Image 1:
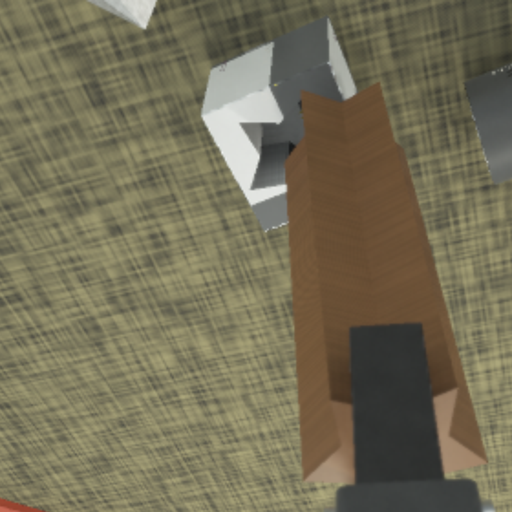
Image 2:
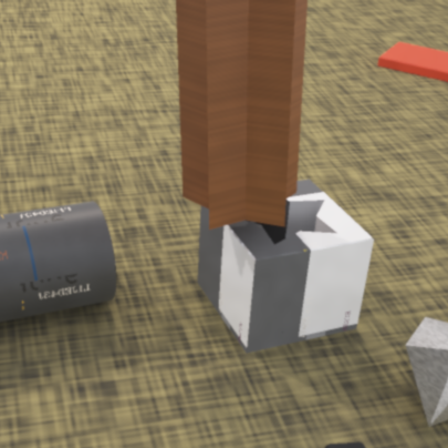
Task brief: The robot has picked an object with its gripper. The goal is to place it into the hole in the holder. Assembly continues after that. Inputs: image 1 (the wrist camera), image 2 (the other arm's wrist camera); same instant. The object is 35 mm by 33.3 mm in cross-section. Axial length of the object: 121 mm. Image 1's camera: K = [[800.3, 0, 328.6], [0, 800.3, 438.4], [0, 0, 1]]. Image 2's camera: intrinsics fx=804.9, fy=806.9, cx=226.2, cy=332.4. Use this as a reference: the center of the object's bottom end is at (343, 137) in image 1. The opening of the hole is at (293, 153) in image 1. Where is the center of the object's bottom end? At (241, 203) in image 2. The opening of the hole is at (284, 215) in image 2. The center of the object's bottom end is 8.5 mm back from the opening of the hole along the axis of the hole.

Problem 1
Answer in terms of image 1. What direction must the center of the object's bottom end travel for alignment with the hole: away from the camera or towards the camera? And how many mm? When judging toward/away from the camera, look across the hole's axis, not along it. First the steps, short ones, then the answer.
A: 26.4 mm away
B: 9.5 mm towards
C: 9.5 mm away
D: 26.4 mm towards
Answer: Image 1: tip at (343, 137), hole at (293, 153)
Image 2: tip at (241, 203), hole at (284, 215)
Let g be the gap along the axis, d the offset away from image 1's camera, and s the offset to the right in image 1
s ≈ 14.4 mm
In image 1 it looks -5.3 mm out along the axis: 0.46 g + 0.89 d - 0.05 s = -5.3
In image 2 it looks 2.2 mm out along the axis: 0.88 g + 0.47 d - 0.05 s = 2.2
Solving: g = 8.4 mm, d = -9.5 mm
Answer: C
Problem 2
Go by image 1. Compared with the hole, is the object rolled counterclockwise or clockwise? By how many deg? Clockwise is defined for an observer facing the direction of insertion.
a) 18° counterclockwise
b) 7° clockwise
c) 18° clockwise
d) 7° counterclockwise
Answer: c
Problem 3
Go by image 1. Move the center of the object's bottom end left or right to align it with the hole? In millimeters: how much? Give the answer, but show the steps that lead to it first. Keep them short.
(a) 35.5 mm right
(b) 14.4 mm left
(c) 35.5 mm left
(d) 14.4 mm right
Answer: Tip at (343, 137), hole at (293, 153)
Gap along the axis ≈ 8.5 mm
Pushed straight in, it lands at (342, 123)
Its miss has a component of 48.5 px right
Scale that way ≈ 3.36 px/mm
Offset = 48.5 / 3.36 = 14.4 mm
Answer: b
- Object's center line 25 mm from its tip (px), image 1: (350, 182)
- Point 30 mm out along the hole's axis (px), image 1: (291, 206)
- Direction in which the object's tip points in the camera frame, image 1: [-0.07, -0.73, 0.68]
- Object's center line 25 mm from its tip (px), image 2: (242, 124)
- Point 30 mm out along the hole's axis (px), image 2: (295, 125)
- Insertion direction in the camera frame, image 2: [-0.06, 0.80, 0.60]
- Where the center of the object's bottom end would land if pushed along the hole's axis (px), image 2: (239, 228)
